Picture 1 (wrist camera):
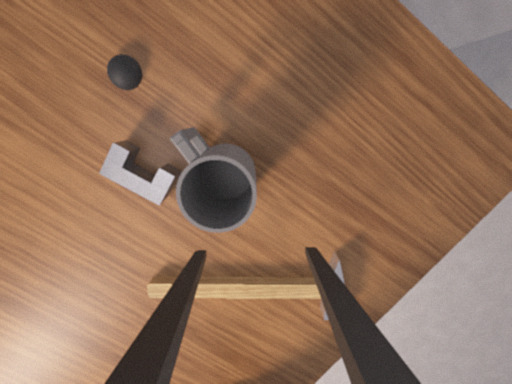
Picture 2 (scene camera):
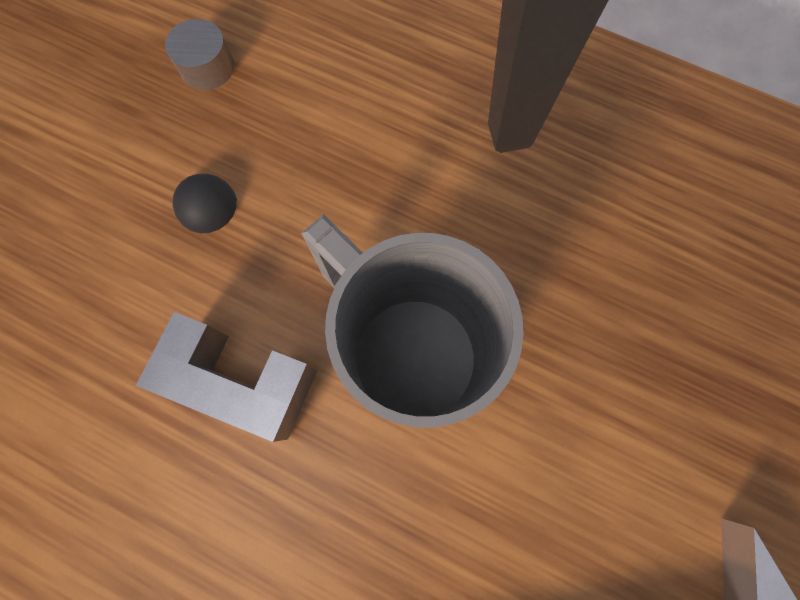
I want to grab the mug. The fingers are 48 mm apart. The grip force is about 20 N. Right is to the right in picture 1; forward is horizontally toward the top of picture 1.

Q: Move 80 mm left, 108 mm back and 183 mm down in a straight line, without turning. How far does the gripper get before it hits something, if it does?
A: All the way
